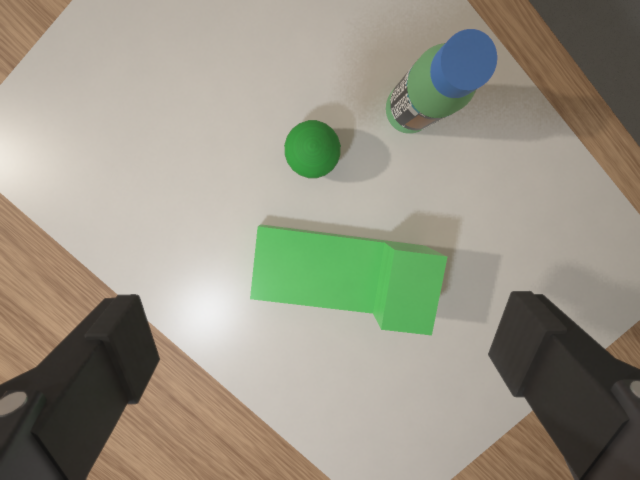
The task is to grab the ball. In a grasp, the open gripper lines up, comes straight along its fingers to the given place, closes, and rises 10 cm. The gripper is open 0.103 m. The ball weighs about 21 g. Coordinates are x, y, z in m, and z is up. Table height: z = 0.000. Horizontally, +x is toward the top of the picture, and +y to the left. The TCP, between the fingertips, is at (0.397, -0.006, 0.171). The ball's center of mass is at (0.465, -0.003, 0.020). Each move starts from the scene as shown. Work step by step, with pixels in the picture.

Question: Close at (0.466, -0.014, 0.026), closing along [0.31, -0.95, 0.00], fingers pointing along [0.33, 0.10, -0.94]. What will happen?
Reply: Open fingertips: (259, 170) and (398, 124)
Their height above the table: 0.026 m
Way in: a finger hits the bottle at (436, 110).
Answer: A finger hits the bottle on the way in.

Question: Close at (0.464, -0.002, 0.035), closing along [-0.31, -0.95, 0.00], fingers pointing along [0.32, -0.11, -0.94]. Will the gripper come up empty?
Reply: Open fingertips: (237, 124) and (382, 173)
Their height above the table: 0.035 m
Way in: clear.
The fingers overlap it by 0.006 m from their tips.
They meet a corner or a slope.
That's too steep for friction to hold.
Answer: Yes

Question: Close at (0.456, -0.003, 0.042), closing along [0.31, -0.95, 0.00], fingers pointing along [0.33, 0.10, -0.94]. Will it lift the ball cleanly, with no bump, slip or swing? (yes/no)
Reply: Open fingertips: (240, 183) and (388, 135)
Their height above the table: 0.042 m
Way in: clear.
Between the pads: nothing. They close 0.003 m short of it.
Answer: no
